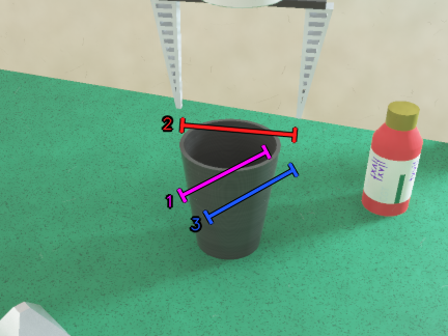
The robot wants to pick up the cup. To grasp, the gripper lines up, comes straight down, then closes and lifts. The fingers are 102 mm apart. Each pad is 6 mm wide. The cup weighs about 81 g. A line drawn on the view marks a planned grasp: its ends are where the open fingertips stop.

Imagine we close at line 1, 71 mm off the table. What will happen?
It's held firmly, and lifts cleanly.
